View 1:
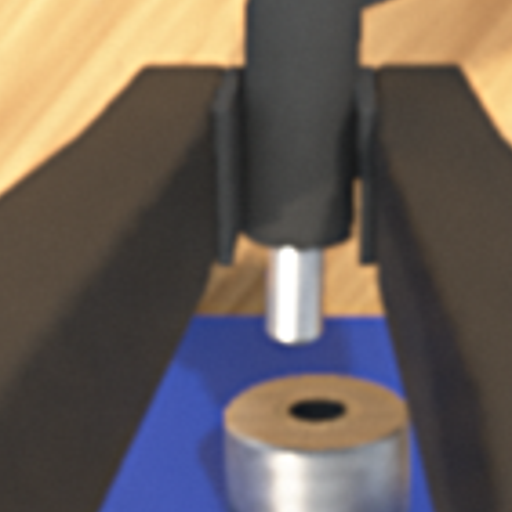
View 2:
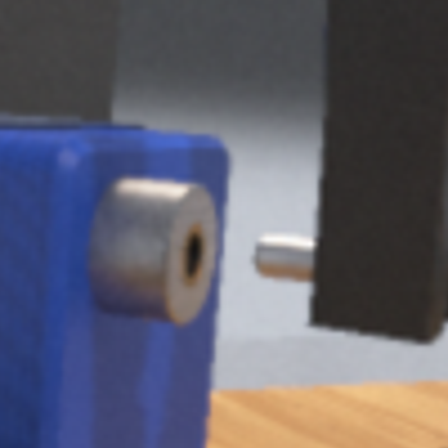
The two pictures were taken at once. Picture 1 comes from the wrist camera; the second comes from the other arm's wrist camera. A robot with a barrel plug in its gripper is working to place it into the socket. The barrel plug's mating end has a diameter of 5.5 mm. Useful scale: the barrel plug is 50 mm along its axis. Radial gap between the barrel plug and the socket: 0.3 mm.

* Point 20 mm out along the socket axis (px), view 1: (315, 220)
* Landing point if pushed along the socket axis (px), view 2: (199, 248)
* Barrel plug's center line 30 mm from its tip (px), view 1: (302, 39)
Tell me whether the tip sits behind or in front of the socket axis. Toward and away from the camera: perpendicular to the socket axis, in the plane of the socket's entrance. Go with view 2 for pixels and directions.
Behind
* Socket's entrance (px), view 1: (317, 410)
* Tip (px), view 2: (259, 255)
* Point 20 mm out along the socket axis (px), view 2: (341, 274)
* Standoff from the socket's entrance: 0.8 cm
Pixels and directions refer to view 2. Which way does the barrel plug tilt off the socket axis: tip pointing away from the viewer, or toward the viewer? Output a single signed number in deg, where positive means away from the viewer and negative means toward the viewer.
3
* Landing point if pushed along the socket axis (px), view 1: (295, 413)
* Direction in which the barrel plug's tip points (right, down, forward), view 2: [-0.91, -0.17, 0.37]
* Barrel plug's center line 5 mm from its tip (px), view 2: (295, 259)
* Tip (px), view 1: (294, 336)
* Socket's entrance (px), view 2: (193, 255)
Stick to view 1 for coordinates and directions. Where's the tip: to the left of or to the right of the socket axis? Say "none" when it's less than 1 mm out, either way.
Left
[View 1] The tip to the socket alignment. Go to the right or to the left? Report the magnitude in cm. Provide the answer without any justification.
Right, 0.2 cm
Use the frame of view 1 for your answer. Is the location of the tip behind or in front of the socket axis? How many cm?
In front, 0.1 cm
